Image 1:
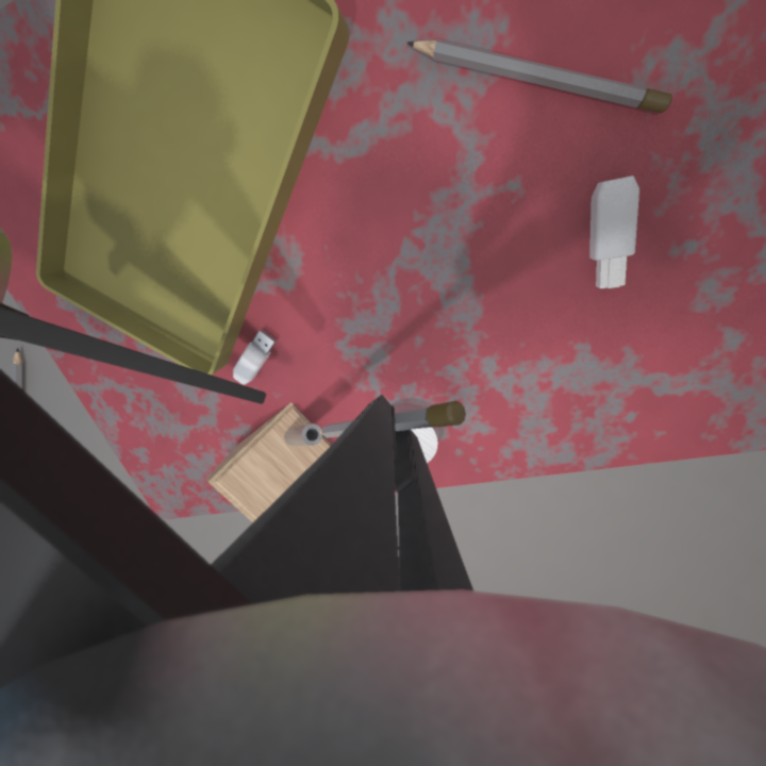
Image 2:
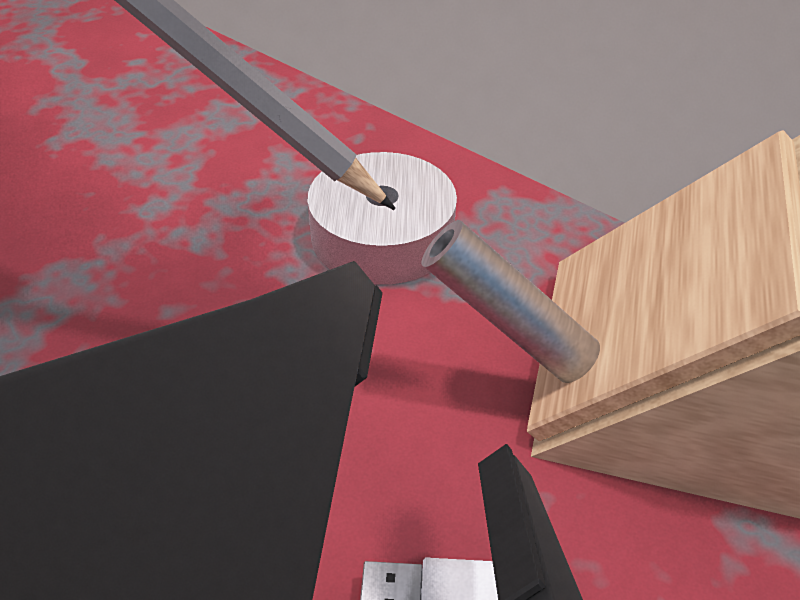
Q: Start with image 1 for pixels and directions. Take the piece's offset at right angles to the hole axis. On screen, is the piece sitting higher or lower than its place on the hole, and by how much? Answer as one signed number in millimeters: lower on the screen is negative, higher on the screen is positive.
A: +1.0 mm

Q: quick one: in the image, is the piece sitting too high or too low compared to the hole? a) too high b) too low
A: a
